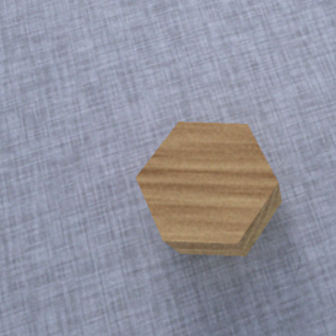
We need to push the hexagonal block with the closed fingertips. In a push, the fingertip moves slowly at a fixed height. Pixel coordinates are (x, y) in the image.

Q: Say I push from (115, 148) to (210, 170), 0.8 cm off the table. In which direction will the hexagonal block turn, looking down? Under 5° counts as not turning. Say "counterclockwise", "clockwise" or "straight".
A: clockwise

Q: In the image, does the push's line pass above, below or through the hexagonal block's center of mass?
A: Above it

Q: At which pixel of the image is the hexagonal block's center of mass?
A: (213, 190)

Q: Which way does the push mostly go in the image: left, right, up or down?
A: right
